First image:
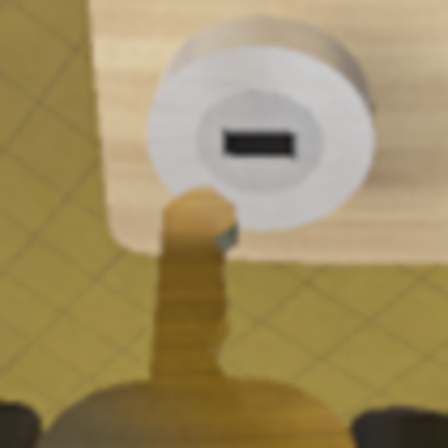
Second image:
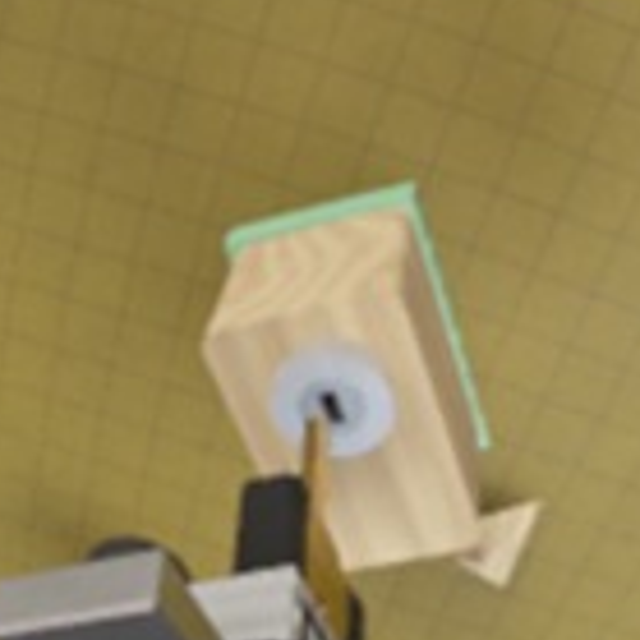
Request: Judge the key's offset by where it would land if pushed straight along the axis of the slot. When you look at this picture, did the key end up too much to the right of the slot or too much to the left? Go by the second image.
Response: left

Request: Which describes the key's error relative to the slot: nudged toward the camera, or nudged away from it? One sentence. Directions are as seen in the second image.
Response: It's nudged toward the camera.

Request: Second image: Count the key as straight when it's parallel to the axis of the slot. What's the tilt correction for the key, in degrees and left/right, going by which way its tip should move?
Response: 5° right

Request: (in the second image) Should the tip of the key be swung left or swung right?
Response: It should be swung right.

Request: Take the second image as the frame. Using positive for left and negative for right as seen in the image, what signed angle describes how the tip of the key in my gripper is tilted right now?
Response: 5°

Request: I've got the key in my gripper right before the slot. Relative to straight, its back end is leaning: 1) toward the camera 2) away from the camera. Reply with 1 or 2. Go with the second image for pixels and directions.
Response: 2
